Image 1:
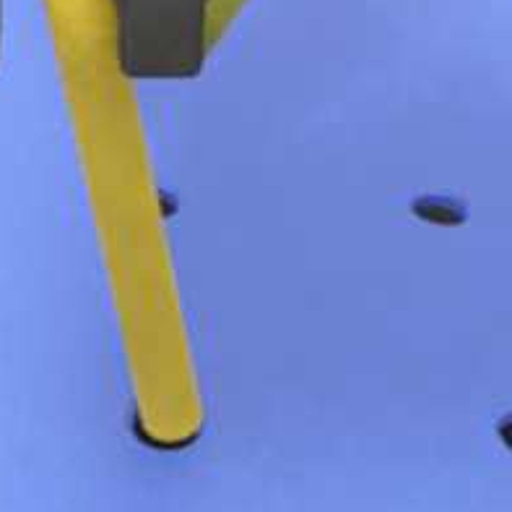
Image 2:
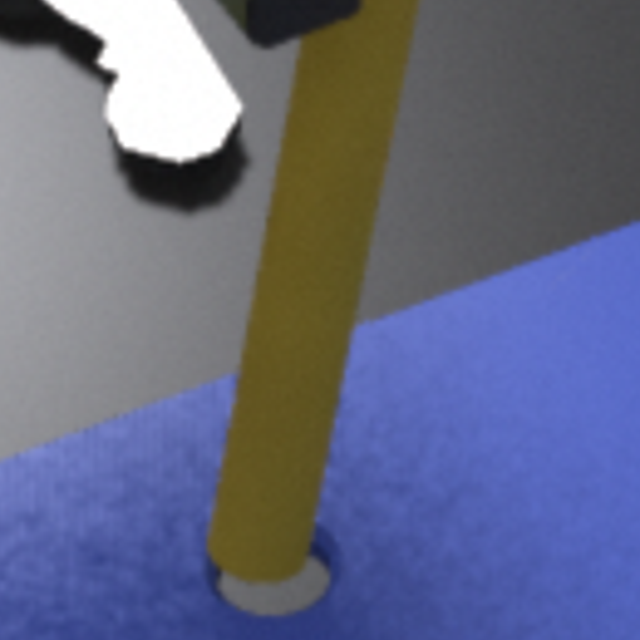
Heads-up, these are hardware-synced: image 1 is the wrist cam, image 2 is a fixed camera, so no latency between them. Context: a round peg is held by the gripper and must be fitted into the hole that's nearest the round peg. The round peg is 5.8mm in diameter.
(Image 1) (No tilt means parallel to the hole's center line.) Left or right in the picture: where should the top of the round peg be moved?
Right
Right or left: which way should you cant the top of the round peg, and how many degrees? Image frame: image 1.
Right, 12 degrees
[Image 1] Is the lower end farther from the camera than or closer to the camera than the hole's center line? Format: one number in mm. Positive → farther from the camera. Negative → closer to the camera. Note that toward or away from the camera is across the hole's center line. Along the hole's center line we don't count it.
-0.6
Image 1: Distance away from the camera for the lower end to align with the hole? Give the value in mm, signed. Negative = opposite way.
+0.6
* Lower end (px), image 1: (173, 418)
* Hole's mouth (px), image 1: (165, 418)
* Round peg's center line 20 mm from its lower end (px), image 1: (136, 254)
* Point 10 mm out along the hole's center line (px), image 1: (169, 339)
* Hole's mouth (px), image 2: (273, 564)
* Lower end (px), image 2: (256, 553)
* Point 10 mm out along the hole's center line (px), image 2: (265, 441)
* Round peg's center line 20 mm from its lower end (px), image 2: (308, 283)
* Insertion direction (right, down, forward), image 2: [0.03, 0.77, 0.63]
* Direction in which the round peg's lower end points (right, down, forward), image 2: [-0.15, 0.82, 0.55]
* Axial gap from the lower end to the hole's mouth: 0.7 mm
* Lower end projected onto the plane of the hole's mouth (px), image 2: (257, 561)
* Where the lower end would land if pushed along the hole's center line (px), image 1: (172, 424)
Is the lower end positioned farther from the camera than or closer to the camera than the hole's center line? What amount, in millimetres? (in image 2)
0.3 mm farther
